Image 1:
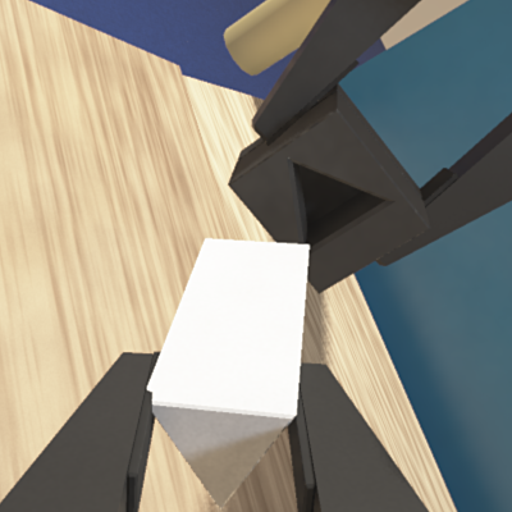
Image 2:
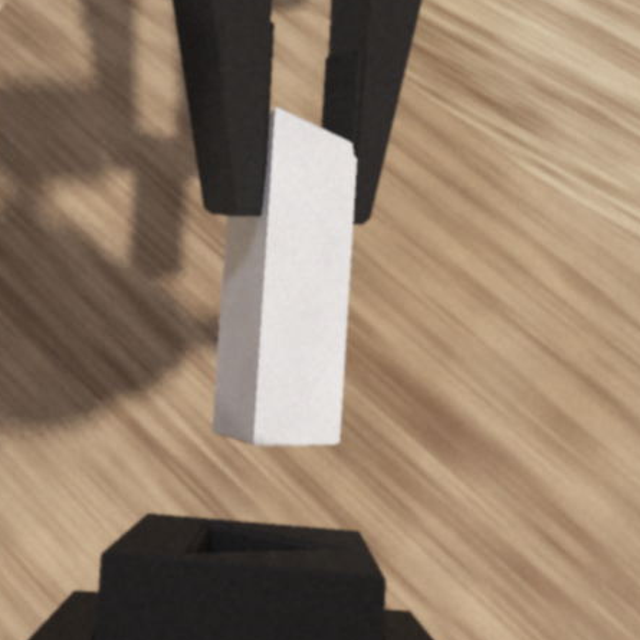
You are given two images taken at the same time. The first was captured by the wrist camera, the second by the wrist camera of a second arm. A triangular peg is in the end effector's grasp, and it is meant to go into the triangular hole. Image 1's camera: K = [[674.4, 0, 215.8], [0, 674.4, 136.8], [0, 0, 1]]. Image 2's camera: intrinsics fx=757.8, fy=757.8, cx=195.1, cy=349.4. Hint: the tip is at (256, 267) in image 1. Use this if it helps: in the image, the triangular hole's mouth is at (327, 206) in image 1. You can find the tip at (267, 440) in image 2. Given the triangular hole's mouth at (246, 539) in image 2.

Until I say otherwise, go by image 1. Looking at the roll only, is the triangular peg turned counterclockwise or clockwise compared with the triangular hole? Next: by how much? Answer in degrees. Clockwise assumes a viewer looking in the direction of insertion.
Counterclockwise, 22 deg

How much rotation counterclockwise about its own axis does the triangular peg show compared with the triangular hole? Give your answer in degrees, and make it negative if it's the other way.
22

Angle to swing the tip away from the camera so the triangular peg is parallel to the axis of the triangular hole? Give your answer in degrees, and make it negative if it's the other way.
-1

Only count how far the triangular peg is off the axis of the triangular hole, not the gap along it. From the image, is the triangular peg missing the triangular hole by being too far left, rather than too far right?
Yes

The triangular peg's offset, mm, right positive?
-13.7 mm

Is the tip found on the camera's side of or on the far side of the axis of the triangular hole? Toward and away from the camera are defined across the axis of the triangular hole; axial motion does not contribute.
Far side

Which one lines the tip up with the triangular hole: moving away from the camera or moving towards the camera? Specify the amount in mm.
Towards, 10.7 mm
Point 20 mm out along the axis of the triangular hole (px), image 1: (325, 249)
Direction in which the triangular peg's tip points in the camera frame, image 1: [0.16, -0.32, 0.93]
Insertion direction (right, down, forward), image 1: [0.17, -0.33, 0.93]
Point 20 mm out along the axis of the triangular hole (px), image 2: (255, 399)
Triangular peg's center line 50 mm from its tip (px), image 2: (287, 145)
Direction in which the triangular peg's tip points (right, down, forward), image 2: [-0.07, 1.00, -0.04]
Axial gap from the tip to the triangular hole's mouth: 13.2 mm
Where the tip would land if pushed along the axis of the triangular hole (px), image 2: (263, 520)
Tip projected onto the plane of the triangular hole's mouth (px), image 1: (263, 238)
